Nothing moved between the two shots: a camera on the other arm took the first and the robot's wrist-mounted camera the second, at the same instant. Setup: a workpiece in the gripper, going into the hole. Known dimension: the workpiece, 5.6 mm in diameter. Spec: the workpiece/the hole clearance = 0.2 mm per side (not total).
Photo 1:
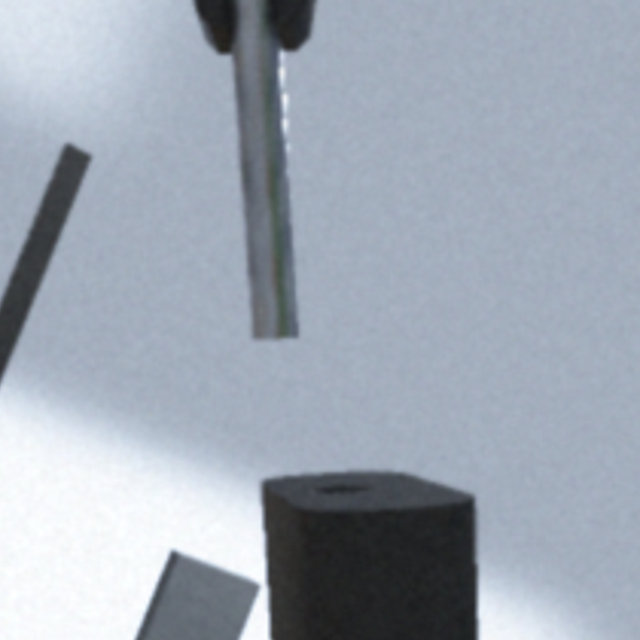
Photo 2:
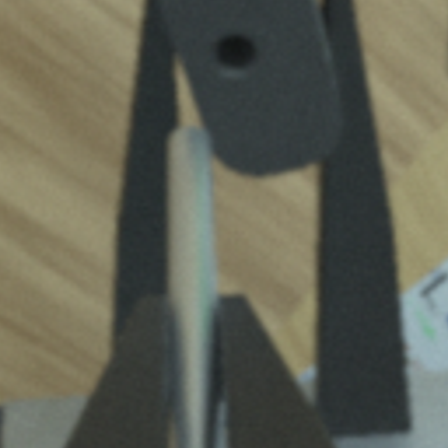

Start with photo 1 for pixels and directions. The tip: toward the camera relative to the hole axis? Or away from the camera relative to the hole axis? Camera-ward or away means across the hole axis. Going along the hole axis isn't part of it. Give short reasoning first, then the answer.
Photo 1: tip at (275, 338), hole at (340, 489)
Photo 2: tip at (190, 143), hole at (234, 55)
Let g be the gap along the axis, d the offset away from photo 1's camera, and s the offset to the right in photo 1
s ≈ -7.0 mm
In photo 1 it looks 18.4 mm out along the axis: 0.99 g + 0.11 d = 18.4
In photo 2 it looks 11.2 mm out along the axis: 0.48 g - 0.88 d - 0.01 s = 11.2
Solving: g = 18.8 mm, d = -2.4 mm
So: Toward
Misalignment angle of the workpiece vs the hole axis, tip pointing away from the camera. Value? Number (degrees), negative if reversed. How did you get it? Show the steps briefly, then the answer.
If it were straight, the workpiece would be seen about 91° from end-on
It's seen about 88° from end-on
Its rear end leans 91 - 88 = 3° toward the camera, so its tip points away from the camera
So: 3
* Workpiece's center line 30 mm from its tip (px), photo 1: (258, 71)
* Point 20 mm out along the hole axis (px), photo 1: (332, 326)
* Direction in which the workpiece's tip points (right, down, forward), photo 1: [0.05, 0.98, 0.22]
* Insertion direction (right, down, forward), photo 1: [0.04, 0.99, 0.16]
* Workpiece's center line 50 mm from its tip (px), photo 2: (196, 422)
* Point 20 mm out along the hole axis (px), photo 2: (241, 127)
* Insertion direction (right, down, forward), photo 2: [0.02, -0.55, 0.83]
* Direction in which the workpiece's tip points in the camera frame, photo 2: [0.02, -0.60, 0.80]
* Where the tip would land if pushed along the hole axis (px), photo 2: (188, 74)
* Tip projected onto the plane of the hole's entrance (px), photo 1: (283, 494)
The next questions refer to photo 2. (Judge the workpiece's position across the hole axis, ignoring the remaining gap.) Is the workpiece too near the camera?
No
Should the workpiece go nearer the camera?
Yes
